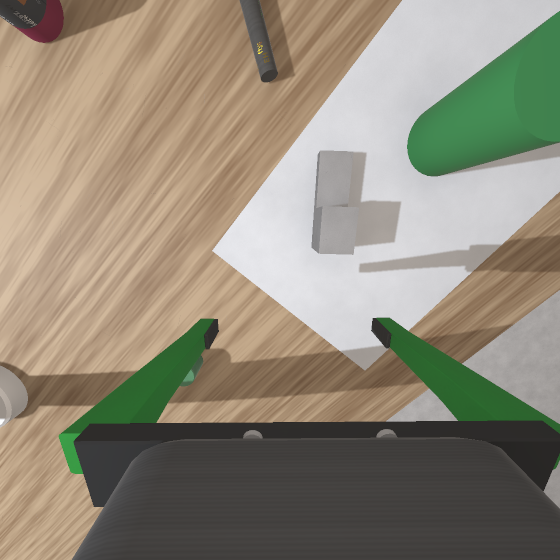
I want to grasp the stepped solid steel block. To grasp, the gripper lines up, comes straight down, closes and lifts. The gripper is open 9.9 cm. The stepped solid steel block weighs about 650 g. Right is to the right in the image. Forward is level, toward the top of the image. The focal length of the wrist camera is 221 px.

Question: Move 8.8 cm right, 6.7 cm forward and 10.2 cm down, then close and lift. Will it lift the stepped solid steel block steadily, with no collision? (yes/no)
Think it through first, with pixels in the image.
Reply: Open fingertips: (327, 218) and (425, 218)
Their height above the table: 1.2 cm
Way in: a finger hits the stepped solid steel block at (333, 223).
Answer: no
